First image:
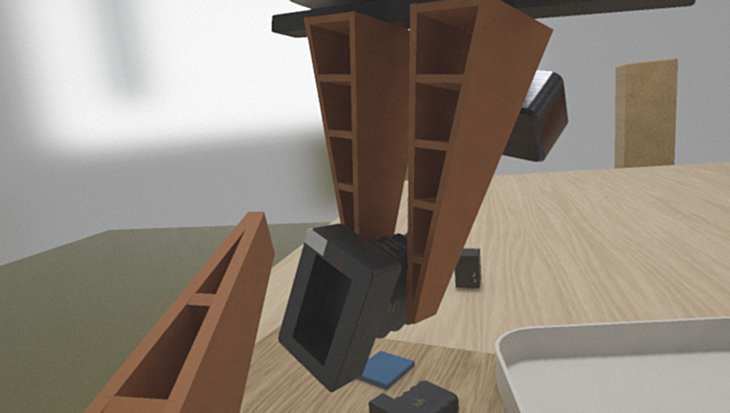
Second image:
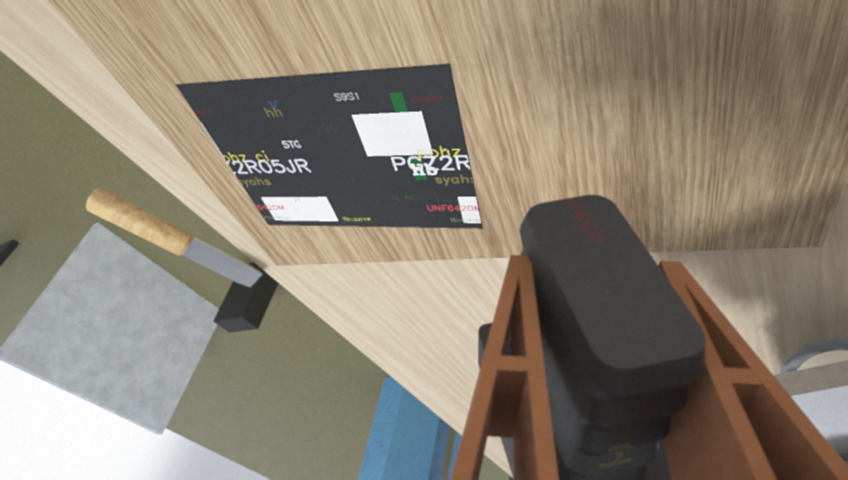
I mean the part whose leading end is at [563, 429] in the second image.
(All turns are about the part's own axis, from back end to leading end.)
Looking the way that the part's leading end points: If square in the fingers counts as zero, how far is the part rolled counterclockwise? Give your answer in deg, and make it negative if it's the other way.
15
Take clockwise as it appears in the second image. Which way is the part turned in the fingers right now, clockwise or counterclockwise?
Counterclockwise
